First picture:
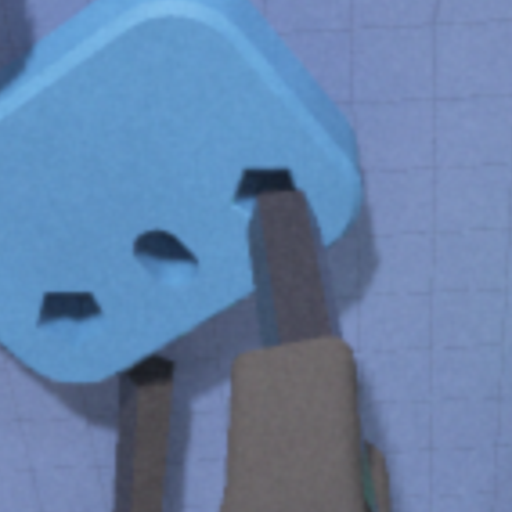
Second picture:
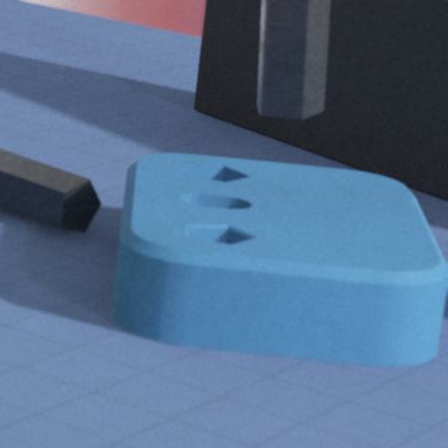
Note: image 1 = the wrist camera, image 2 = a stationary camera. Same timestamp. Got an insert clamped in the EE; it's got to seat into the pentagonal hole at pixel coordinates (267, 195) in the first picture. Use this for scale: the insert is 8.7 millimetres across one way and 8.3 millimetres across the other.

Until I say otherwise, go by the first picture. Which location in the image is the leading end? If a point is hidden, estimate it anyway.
(282, 217)
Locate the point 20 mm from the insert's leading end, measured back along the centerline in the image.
(301, 329)
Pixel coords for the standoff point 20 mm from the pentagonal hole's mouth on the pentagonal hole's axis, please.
(267, 287)
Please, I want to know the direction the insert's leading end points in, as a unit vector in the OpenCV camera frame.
[-0.11, -0.63, 0.77]
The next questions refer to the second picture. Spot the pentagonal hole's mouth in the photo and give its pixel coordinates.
(217, 233)
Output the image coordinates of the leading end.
(287, 110)
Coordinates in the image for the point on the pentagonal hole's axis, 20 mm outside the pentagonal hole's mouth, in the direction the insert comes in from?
(235, 86)
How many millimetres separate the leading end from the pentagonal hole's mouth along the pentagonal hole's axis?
19.0 mm
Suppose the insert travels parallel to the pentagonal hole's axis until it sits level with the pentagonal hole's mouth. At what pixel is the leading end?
(269, 253)
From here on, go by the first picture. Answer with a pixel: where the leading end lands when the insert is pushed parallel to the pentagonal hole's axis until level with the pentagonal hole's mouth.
(280, 132)
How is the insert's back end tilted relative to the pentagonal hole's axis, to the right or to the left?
right
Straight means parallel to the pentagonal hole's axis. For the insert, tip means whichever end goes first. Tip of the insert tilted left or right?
Left
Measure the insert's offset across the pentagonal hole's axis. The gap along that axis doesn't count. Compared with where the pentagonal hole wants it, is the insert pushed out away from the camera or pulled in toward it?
Pulled in
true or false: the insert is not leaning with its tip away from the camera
true
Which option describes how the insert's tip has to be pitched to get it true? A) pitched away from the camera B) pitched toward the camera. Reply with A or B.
A
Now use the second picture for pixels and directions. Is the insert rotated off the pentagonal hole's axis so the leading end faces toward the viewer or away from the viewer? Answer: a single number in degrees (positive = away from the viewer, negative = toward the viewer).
+4
